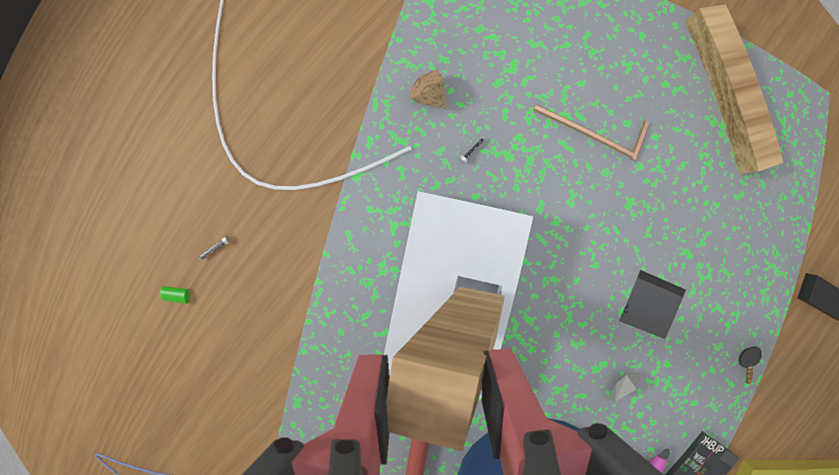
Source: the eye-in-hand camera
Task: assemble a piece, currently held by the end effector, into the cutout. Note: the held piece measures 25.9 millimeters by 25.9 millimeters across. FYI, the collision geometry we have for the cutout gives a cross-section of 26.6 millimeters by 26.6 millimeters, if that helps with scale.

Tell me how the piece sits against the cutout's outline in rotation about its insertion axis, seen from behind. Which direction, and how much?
Counterclockwise, 3 degrees
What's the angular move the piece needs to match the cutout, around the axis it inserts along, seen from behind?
3 degrees clockwise
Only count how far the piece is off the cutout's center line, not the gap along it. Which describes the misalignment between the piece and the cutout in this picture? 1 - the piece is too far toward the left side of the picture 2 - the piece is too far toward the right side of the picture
2
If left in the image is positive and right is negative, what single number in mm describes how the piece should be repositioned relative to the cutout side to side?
+1.9 mm
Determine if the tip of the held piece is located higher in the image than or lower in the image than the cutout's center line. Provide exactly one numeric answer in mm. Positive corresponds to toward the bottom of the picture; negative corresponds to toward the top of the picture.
3.8
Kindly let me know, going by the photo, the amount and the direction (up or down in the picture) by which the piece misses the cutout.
Down, 3.8 mm
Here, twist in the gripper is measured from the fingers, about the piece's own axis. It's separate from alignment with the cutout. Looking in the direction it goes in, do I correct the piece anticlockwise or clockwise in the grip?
anticlockwise
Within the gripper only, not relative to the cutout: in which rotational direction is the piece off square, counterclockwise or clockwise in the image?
Clockwise
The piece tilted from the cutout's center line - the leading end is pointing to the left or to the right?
right
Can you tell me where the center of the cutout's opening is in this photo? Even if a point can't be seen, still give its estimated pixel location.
(475, 303)
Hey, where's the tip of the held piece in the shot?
(478, 313)
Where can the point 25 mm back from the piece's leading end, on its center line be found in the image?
(472, 325)
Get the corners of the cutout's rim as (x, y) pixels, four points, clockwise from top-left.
(457, 276), (502, 286), (491, 329), (447, 319)
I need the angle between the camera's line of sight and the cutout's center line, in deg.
12 degrees
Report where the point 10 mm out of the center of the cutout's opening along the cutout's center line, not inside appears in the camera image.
(474, 306)
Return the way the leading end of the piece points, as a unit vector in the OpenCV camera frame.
[0.26, -0.07, 0.96]
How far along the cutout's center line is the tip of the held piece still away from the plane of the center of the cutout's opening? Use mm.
Unclear when looking along the axis: probably 4 to 30 mm. A side view would settle it.
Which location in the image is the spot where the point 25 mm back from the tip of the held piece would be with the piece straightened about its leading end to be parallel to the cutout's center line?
(477, 324)
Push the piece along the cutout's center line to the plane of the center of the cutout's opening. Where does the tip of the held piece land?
(478, 309)
